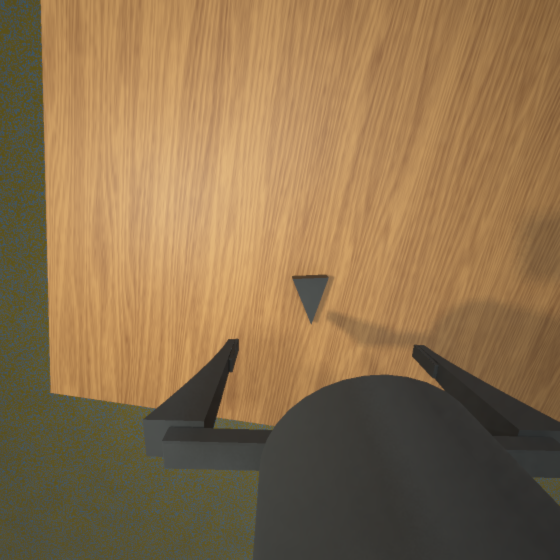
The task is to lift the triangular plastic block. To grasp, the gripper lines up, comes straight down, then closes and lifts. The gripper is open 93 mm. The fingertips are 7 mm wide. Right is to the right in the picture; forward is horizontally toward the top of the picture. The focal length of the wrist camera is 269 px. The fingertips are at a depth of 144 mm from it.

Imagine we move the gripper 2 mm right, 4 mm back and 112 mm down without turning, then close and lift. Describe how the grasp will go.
It's held firmly, and lifts cleanly.
